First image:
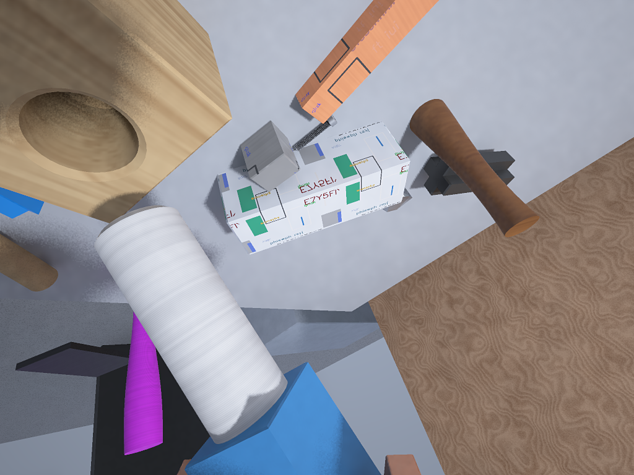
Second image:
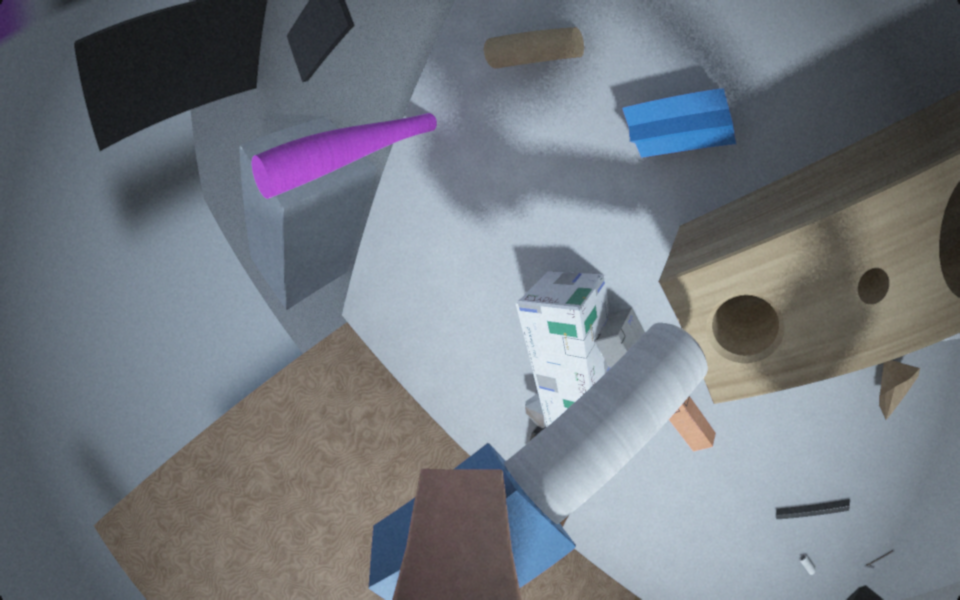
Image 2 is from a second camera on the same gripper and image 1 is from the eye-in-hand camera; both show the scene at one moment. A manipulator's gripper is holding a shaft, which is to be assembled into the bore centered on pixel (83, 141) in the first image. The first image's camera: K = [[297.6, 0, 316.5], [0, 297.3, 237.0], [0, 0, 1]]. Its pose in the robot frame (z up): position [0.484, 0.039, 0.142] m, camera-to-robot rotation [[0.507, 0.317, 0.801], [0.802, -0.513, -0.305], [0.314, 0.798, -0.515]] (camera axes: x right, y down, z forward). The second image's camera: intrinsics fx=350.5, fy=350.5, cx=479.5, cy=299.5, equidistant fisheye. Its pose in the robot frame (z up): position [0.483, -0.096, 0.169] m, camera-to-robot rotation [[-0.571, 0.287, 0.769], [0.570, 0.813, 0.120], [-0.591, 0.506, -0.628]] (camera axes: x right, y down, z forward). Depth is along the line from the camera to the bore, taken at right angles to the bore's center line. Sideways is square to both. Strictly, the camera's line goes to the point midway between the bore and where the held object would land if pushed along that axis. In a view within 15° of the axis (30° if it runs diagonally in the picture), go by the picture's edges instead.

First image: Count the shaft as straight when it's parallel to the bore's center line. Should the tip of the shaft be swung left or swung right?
It should be swung right.
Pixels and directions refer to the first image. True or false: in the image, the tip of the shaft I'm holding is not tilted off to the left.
False
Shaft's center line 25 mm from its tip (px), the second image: (632, 400)
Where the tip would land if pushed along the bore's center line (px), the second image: (687, 324)
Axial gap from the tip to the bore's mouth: 14.0 mm
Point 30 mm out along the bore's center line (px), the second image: (741, 390)
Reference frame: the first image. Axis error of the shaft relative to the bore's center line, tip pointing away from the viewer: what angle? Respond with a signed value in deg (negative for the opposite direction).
-12
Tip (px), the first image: (136, 224)
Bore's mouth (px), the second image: (745, 330)
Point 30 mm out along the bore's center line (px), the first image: (71, 226)
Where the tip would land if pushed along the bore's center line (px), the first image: (136, 192)
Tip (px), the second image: (680, 347)
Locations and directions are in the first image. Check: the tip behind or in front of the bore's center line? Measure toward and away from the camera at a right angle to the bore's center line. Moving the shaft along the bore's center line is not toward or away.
Behind
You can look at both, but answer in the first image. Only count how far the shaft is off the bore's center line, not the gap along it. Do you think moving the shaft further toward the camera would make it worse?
No
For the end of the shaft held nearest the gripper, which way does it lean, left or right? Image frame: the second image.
left
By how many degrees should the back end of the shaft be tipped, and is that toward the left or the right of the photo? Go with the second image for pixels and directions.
25°, toward the right.
